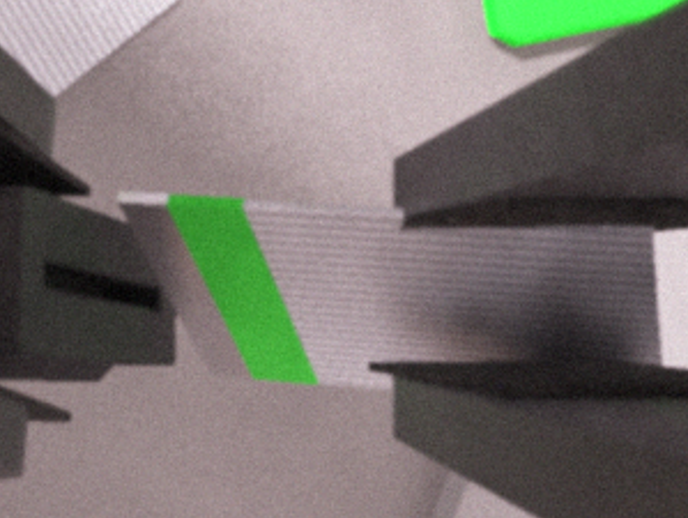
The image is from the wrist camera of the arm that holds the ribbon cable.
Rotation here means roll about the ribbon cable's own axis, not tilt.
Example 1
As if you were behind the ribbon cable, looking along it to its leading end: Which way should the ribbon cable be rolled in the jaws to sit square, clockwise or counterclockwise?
counterclockwise
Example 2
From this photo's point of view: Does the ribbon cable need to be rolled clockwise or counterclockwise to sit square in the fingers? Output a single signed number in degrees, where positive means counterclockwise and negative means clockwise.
31.0
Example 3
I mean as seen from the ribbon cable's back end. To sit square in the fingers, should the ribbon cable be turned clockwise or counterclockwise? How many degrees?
counterclockwise, 31.0 degrees
